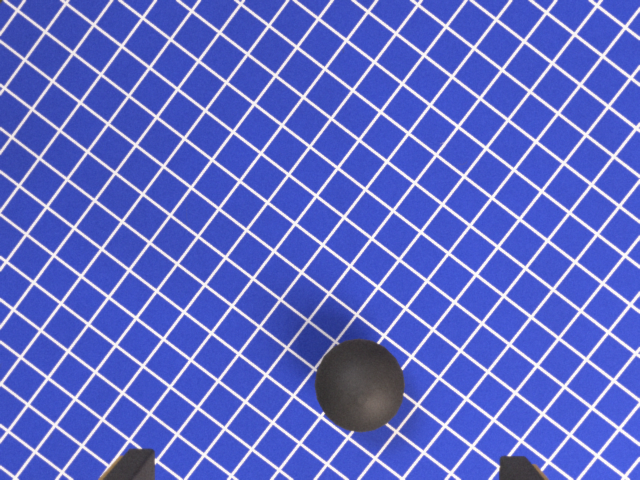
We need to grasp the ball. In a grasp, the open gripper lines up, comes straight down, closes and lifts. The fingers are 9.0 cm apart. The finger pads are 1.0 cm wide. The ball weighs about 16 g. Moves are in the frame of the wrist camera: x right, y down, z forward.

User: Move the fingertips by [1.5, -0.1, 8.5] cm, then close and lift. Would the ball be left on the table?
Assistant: No
